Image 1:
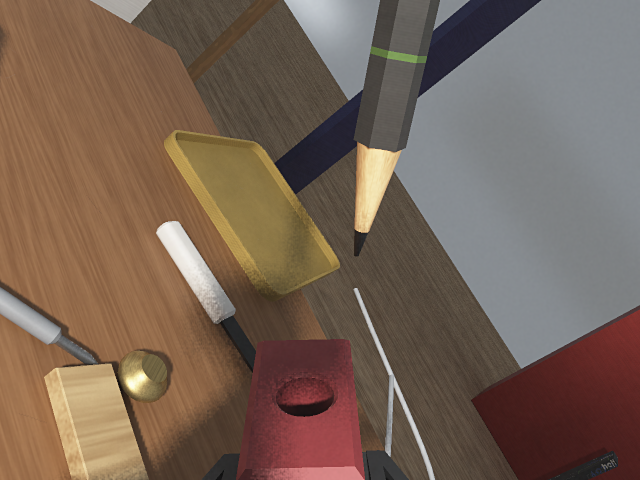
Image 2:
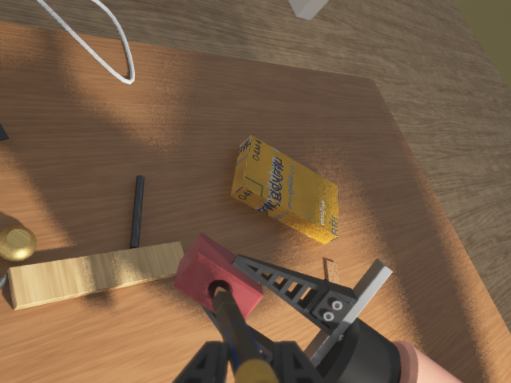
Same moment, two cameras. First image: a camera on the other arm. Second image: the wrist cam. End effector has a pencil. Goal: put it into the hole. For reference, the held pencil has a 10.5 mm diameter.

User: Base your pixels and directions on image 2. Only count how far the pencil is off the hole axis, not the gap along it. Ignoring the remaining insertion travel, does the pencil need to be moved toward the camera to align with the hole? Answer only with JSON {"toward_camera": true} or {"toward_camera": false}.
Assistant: {"toward_camera": false}
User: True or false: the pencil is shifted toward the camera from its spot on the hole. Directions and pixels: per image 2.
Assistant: True
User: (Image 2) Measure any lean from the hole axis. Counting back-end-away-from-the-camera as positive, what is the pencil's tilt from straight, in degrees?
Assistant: -8.4 degrees
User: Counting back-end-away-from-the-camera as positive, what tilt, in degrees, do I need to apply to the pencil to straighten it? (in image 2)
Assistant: 8.4 degrees
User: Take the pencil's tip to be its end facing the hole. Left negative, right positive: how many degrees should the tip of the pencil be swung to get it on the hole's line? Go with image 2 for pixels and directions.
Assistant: 5.9°
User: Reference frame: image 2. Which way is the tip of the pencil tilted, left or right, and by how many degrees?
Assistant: Left, 5.9 degrees
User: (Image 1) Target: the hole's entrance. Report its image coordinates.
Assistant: (304, 393)
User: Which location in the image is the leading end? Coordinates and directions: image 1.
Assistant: (356, 255)
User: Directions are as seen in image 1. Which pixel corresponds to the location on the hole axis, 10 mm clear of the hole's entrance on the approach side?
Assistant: (303, 355)
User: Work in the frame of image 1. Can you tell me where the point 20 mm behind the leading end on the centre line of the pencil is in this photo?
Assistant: (375, 166)
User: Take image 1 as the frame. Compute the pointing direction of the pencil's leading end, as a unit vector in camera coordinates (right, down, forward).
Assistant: [-0.16, 0.90, 0.41]
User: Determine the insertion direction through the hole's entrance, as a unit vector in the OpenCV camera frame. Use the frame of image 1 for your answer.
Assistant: [0.02, 0.91, 0.41]
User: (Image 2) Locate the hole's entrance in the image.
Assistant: (219, 291)
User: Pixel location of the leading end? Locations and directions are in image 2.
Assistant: (217, 286)
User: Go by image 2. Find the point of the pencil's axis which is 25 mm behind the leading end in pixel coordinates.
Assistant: (223, 302)
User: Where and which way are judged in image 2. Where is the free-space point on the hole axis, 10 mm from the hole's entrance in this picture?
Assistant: (219, 299)
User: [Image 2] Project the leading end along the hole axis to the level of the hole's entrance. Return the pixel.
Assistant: (218, 265)
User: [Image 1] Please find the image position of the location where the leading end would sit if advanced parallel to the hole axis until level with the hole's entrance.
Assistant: (355, 366)
